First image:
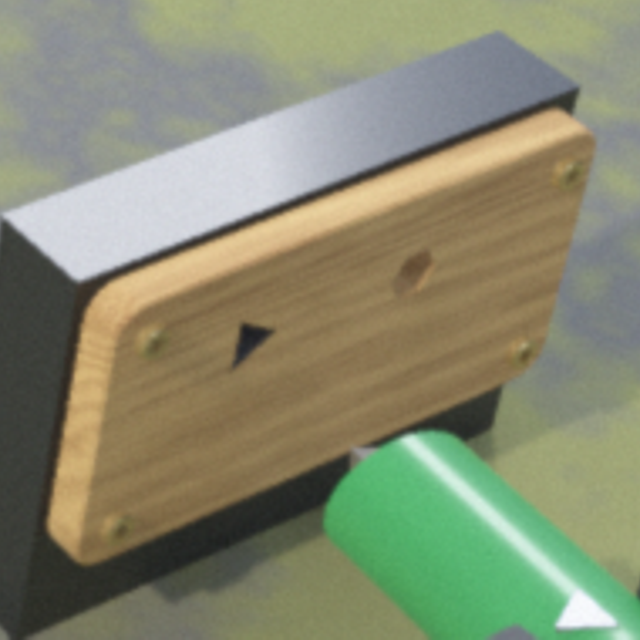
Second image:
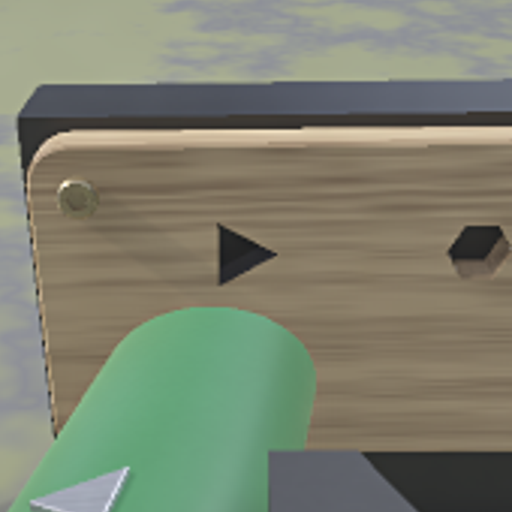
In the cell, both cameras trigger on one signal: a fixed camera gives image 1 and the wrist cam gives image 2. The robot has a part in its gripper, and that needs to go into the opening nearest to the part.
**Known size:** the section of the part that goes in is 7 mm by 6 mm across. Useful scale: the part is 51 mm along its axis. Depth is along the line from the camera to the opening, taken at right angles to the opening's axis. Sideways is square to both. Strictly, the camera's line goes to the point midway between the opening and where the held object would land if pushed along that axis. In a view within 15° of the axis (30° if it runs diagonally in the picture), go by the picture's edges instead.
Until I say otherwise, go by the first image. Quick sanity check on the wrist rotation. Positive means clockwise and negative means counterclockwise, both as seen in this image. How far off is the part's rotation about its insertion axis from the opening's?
-11°
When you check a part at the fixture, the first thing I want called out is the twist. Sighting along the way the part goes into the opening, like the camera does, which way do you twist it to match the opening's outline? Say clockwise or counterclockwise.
clockwise
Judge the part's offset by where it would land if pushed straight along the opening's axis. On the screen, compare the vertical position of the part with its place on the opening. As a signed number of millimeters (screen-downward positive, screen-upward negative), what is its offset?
+2.0 mm
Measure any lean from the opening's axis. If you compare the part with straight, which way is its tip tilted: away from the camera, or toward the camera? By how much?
Away from the camera, 10 degrees
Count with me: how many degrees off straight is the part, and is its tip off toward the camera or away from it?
10 degrees, away from the camera.
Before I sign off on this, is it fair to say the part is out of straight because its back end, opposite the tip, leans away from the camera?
No
